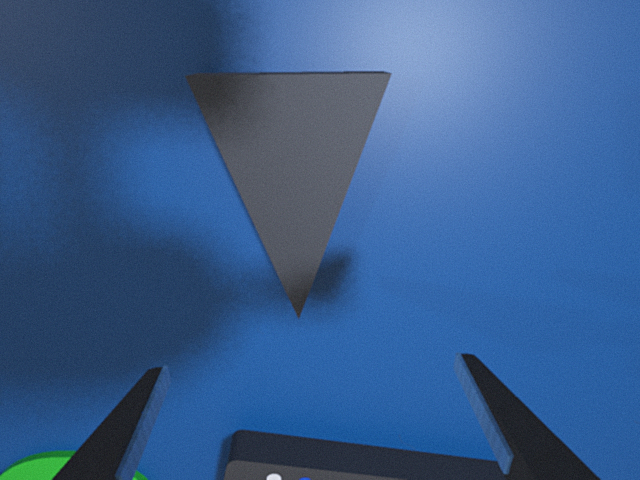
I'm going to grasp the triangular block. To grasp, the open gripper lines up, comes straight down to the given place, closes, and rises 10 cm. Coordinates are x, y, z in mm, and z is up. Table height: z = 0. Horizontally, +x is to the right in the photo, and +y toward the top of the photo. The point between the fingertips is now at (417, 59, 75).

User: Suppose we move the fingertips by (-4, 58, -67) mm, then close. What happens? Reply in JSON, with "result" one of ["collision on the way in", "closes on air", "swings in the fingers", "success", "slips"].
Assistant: {"result": "success"}
